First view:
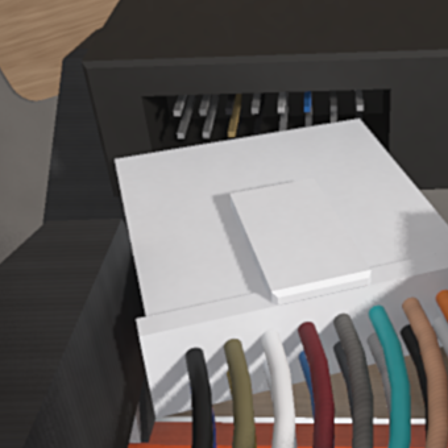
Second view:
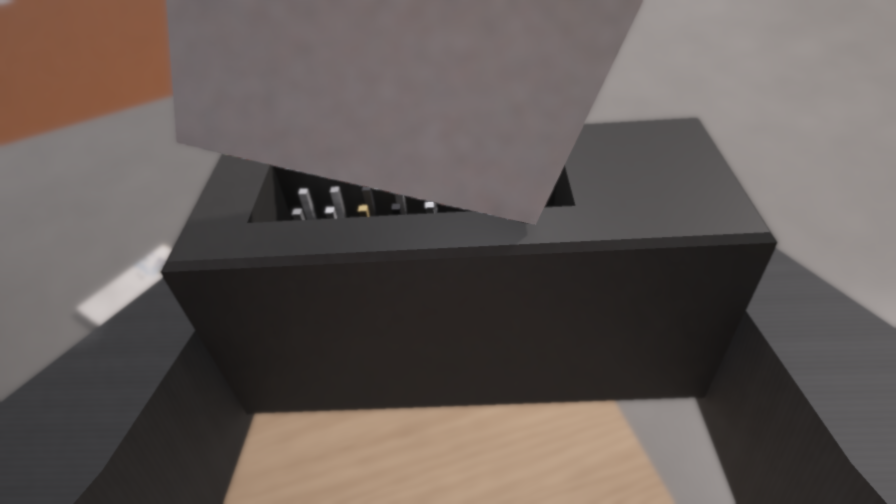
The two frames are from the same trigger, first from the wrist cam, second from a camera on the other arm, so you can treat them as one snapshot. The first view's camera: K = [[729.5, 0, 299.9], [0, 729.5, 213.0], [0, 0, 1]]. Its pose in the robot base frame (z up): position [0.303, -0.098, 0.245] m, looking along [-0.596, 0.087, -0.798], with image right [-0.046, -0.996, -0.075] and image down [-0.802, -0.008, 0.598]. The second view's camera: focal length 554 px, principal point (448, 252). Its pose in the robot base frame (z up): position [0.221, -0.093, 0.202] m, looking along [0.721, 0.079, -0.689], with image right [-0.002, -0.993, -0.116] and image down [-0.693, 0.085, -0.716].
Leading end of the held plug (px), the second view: (371, 158)
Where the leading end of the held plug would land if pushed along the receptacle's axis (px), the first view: (247, 149)
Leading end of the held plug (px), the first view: (243, 170)
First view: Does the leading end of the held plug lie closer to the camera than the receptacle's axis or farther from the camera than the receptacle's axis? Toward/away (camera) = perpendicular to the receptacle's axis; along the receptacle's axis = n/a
Farther
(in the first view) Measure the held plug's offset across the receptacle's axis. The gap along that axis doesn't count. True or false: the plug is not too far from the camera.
False
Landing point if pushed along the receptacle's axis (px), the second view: (379, 202)
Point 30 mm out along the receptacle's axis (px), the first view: (245, 315)
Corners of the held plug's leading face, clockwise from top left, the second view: (216, 91), (525, 167), (534, 227), (176, 146)
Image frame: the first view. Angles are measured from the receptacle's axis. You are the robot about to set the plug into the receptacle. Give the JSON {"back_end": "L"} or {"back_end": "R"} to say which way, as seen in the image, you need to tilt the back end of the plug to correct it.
{"back_end": "L"}
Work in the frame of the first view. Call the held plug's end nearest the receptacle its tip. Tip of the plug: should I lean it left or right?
Right.
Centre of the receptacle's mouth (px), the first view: (268, 128)
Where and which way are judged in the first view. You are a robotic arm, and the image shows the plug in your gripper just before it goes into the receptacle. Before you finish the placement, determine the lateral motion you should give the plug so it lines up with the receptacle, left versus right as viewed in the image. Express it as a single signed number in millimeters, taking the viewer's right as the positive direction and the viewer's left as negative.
+2.0 mm
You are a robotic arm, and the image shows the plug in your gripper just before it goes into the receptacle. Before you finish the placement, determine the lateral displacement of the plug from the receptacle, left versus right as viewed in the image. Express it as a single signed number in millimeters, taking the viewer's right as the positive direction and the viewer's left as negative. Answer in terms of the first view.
-2.0 mm
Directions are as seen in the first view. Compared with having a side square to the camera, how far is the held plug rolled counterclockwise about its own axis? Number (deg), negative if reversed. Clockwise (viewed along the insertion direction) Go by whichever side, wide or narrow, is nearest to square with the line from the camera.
-18
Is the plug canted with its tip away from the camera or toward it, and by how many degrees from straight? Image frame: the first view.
Tip away from the camera, 5°
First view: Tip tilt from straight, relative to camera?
5° away from the camera.
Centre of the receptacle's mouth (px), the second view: (411, 181)
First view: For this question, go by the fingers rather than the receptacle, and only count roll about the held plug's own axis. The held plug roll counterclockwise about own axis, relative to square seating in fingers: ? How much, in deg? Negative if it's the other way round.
-1
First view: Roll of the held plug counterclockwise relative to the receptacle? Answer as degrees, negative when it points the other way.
-2
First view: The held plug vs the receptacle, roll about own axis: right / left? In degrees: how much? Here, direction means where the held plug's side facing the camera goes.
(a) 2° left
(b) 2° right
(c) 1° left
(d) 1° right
b
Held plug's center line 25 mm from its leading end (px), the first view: (313, 316)
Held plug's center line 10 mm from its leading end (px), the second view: (396, 38)
